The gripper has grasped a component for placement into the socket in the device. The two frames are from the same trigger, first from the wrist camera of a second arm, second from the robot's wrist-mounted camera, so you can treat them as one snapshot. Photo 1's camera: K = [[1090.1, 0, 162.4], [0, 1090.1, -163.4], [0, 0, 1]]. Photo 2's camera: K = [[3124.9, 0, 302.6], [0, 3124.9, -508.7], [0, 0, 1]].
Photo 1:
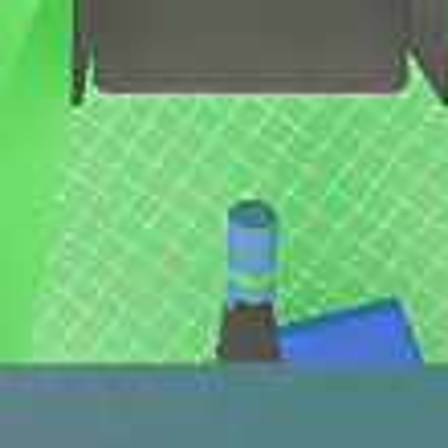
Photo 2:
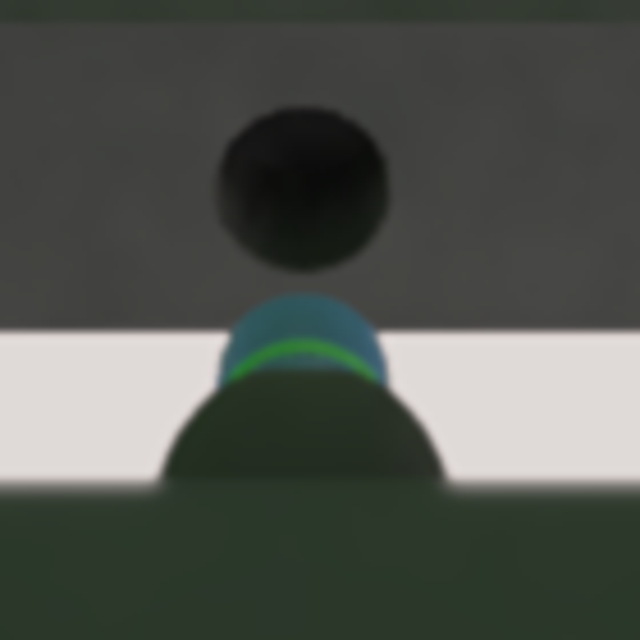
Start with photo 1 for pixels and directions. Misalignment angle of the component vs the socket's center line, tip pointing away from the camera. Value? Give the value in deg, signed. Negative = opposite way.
-11
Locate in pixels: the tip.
(253, 213)
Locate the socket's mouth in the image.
(254, 77)
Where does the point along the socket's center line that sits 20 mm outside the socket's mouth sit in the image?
(253, 207)
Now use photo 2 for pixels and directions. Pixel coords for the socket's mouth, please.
(303, 189)
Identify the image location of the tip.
(303, 378)
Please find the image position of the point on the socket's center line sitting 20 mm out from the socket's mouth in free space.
(303, 370)
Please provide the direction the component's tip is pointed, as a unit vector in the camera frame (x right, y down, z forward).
[0.00, 0.00, 1.00]
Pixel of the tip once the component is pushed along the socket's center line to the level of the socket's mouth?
(303, 187)
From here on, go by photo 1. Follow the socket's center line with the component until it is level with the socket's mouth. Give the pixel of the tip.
(254, 77)
